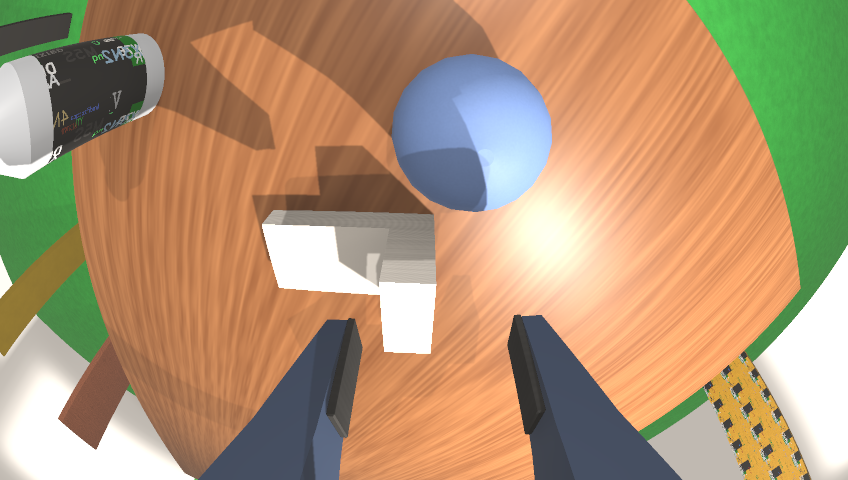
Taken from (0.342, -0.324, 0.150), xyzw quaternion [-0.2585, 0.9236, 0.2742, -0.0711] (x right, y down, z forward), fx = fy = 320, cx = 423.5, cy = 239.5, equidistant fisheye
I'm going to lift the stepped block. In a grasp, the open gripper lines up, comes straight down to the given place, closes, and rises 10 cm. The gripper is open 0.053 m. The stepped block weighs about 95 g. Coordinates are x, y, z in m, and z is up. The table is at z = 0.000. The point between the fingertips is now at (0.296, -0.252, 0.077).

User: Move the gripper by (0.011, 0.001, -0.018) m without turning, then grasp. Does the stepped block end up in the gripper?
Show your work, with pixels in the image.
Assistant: Open fingertips: (341, 289) and (478, 287)
Their height above the table: 0.059 m
Way in: clear.
Between the pads: nothing. They close 0.003 m short of it.
Answer: No

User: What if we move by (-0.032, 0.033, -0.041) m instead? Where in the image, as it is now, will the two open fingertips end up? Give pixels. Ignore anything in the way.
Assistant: (401, 330) and (500, 327)

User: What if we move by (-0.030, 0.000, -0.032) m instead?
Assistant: (430, 303) and (543, 298)

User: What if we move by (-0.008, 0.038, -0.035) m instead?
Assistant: (356, 326) and (460, 325)

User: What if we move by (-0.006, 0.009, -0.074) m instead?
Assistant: (384, 242) and (481, 240)
